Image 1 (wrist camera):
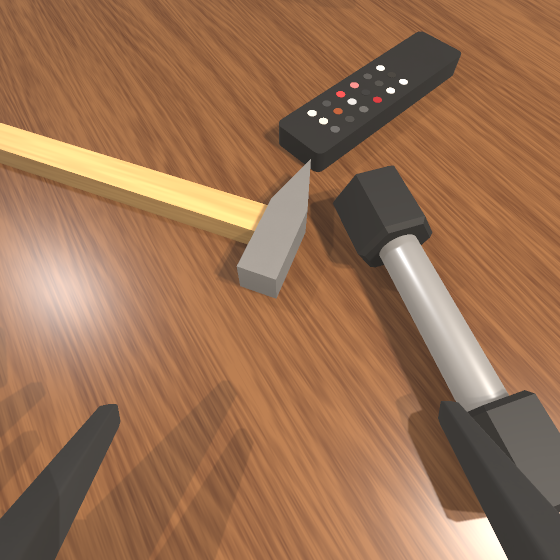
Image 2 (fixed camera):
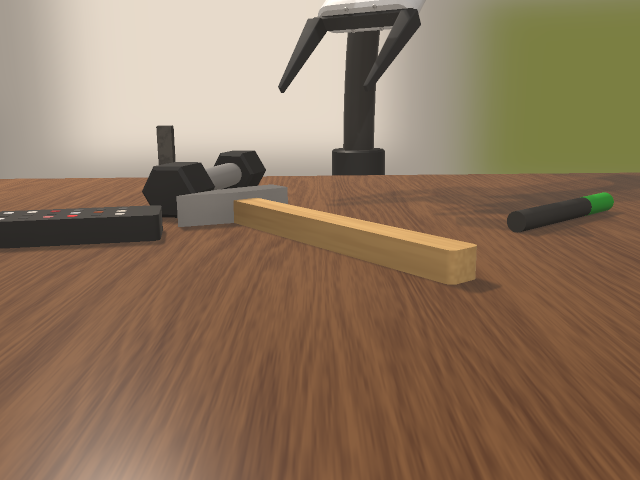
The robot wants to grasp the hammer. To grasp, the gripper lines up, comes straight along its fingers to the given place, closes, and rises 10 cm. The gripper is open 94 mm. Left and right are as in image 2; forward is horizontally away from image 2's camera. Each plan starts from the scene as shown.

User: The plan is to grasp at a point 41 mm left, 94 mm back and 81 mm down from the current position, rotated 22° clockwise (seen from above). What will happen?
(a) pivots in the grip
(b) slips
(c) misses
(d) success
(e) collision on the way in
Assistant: b

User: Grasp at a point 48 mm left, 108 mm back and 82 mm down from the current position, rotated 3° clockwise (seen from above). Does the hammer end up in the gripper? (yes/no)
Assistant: no

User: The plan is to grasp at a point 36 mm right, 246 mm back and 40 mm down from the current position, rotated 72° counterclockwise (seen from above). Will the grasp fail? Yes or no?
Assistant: Yes

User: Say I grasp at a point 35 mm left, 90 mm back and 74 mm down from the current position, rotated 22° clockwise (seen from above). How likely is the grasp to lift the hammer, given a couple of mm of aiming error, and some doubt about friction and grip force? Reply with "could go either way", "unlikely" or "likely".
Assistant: unlikely

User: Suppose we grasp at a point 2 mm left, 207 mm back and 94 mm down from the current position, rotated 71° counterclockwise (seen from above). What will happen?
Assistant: It swings in the fingers, since they grip too far from its center of mass.

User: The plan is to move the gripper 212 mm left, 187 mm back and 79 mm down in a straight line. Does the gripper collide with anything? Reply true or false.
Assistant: false

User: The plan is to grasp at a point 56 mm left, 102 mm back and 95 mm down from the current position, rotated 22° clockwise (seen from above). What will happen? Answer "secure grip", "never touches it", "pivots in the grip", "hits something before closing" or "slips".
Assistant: secure grip

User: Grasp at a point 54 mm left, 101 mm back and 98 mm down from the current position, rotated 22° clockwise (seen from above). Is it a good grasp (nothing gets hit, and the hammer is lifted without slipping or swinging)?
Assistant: Yes.
